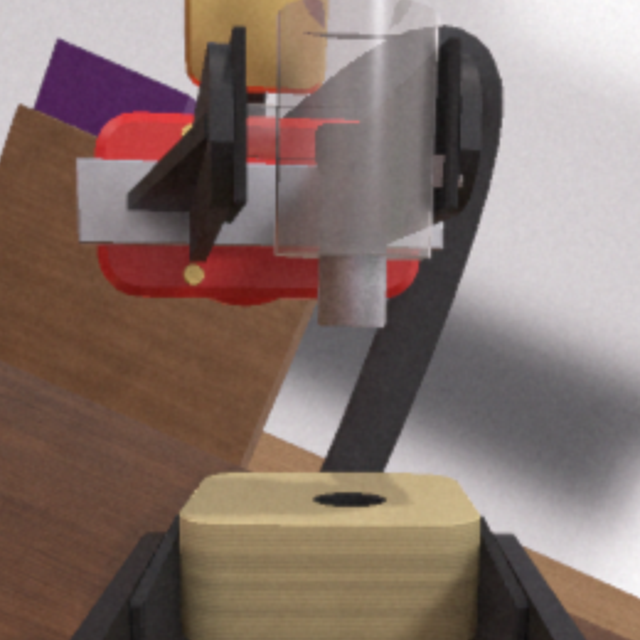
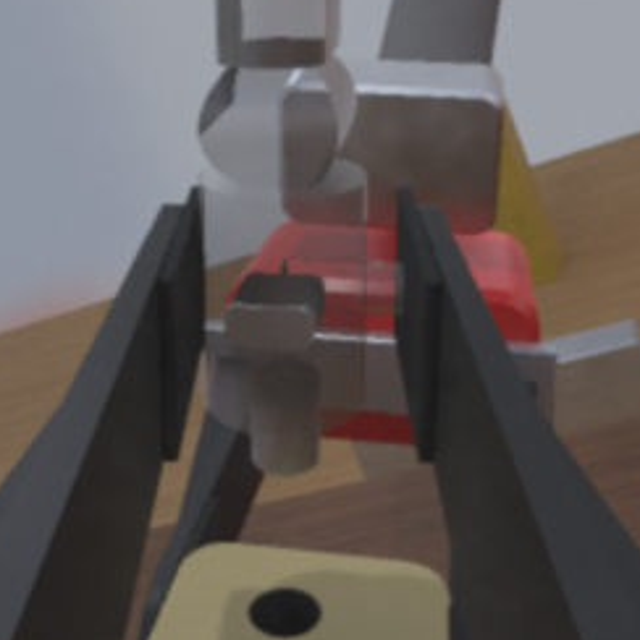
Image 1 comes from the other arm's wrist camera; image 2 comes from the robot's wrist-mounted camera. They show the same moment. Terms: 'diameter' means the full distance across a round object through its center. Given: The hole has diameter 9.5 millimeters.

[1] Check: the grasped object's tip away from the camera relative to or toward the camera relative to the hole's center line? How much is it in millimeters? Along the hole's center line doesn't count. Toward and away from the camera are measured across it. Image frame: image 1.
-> 0.0 mm

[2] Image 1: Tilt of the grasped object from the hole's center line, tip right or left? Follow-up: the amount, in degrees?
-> left, 1°
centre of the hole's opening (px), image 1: [349, 499]
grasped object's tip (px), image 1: [351, 326]
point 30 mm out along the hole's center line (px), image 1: [351, 279]
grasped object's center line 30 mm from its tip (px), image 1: [356, 93]
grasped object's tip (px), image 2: [285, 458]
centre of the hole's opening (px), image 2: [285, 611]
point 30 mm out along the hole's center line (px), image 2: [285, 416]
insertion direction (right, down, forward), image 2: [-0.01, 0.97, 0.24]
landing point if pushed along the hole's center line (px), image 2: [285, 611]
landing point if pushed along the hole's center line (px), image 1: [349, 499]
